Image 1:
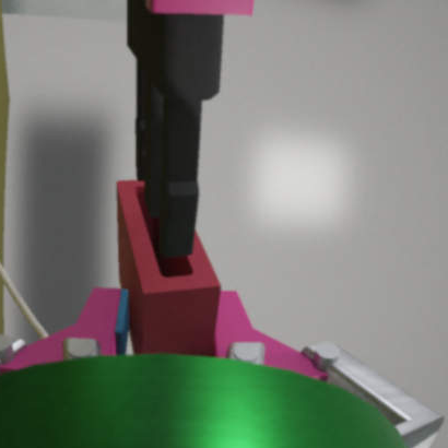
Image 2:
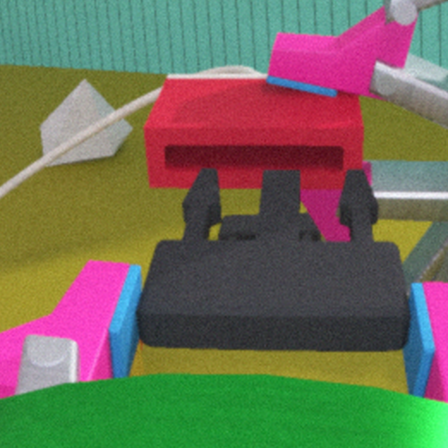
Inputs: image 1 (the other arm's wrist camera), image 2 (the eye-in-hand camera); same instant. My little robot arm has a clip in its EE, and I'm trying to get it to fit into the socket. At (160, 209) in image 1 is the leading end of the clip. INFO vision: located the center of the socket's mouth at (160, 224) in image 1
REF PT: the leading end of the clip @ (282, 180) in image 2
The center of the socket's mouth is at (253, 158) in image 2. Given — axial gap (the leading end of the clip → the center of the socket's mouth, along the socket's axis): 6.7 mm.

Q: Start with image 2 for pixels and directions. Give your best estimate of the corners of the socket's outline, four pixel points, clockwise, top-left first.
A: (163, 145), (344, 145), (343, 172), (166, 171)
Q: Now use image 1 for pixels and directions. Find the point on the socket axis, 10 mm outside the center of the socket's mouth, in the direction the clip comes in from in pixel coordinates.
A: (161, 178)
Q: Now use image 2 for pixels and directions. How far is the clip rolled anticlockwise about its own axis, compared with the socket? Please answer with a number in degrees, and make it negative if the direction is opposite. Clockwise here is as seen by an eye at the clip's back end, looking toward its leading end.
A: 0
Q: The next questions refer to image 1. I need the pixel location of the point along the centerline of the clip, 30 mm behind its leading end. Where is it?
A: (164, 42)
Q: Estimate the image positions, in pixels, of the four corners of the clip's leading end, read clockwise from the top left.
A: (135, 174), (159, 173), (193, 255), (162, 257)
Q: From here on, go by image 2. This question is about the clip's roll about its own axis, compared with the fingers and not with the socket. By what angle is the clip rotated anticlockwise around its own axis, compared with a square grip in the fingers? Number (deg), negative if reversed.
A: 4
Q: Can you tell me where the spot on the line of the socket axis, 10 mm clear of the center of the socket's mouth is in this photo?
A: (250, 183)
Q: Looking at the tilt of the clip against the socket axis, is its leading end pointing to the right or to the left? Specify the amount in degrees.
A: 0°
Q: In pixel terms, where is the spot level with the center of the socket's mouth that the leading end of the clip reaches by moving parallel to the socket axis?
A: (283, 164)
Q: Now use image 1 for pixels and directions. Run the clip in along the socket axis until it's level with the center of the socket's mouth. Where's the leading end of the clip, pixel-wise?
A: (159, 240)
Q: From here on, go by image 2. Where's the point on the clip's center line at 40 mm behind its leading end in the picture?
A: (273, 315)
